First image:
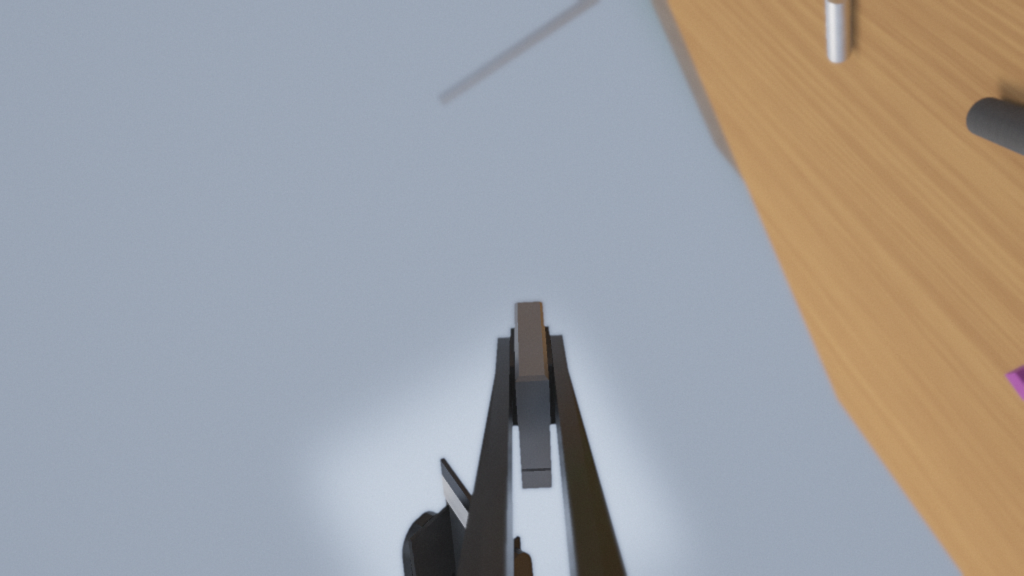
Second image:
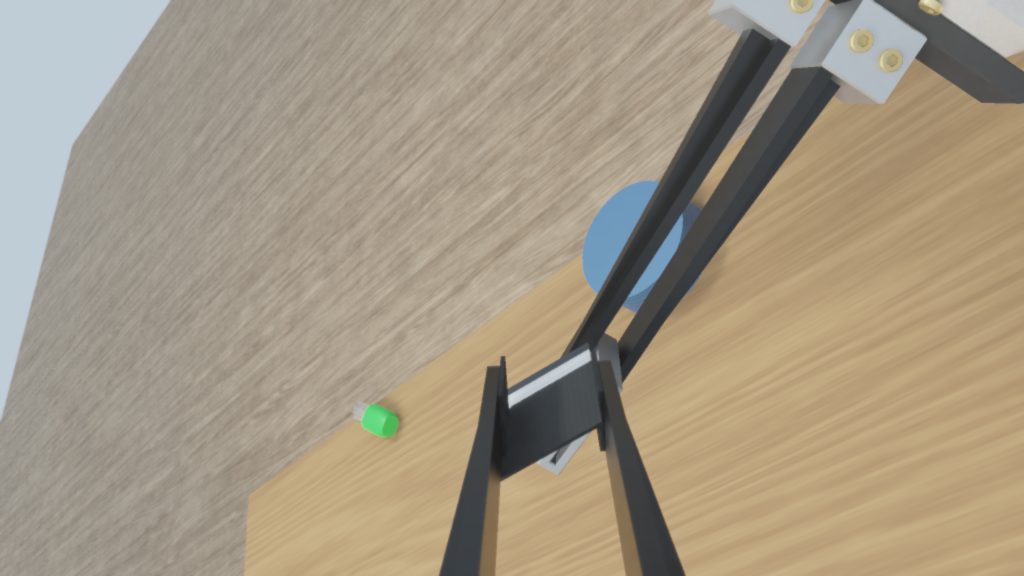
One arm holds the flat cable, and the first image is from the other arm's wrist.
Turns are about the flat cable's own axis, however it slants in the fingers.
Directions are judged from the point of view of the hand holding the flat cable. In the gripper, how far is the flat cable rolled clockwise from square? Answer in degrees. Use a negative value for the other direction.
-29
